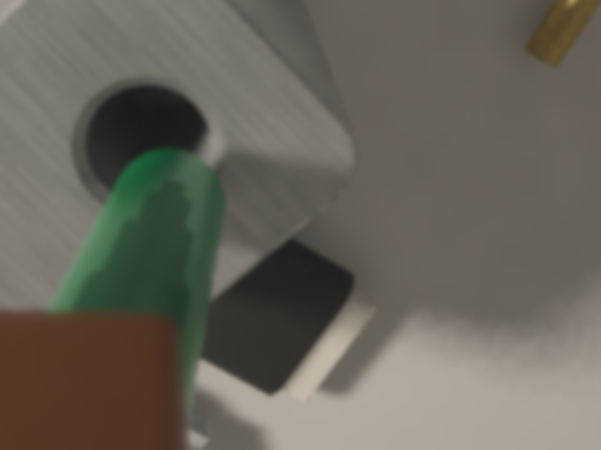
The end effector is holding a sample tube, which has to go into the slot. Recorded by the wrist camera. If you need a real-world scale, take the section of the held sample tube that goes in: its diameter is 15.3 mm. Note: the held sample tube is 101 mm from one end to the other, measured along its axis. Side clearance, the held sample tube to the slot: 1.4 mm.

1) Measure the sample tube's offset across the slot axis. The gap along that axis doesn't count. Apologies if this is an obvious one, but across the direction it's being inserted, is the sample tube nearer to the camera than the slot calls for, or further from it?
further
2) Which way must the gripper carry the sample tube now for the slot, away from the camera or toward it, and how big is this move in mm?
Toward the camera, 5 mm.
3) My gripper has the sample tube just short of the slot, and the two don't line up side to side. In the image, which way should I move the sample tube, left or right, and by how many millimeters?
Left, 3 mm
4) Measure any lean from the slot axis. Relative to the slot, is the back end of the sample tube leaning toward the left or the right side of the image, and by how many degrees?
Toward the left side, 5 degrees
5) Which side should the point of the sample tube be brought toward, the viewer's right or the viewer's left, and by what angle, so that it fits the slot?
The viewer's left, 5°
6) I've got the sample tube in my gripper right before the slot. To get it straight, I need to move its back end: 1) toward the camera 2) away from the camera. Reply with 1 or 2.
2
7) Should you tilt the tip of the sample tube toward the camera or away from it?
toward
